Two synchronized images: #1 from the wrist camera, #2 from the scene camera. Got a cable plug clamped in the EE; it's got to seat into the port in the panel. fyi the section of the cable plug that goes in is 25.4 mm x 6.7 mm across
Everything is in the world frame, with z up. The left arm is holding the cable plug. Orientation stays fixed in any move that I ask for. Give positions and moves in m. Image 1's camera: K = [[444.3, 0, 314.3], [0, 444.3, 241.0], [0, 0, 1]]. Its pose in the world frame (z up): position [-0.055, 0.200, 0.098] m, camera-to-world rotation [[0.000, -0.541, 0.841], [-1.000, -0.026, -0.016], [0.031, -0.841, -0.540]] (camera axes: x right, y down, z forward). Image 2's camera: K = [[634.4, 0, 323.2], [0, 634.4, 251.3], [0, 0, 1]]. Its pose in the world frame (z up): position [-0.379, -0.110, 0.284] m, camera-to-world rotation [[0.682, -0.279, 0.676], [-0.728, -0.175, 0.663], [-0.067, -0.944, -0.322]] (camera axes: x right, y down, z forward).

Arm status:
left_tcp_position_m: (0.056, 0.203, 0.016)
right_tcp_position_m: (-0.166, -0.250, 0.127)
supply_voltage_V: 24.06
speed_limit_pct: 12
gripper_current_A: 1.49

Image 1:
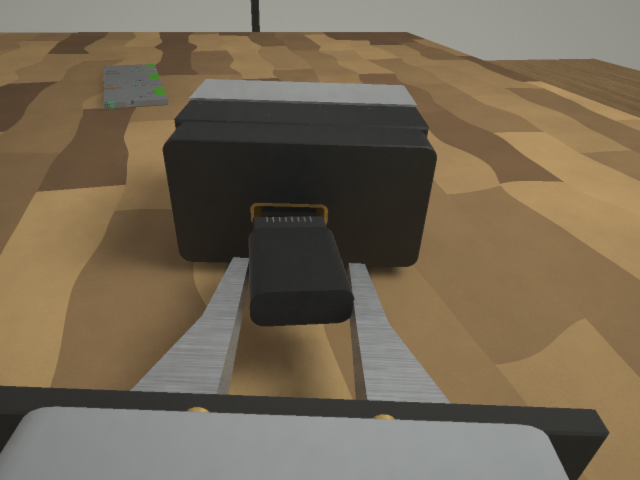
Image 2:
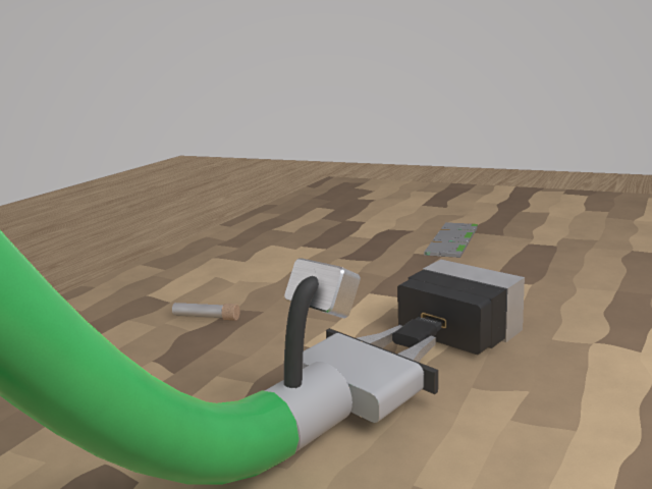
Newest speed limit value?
12%
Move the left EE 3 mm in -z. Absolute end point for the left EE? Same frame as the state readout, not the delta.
(0.056, 0.203, 0.013)
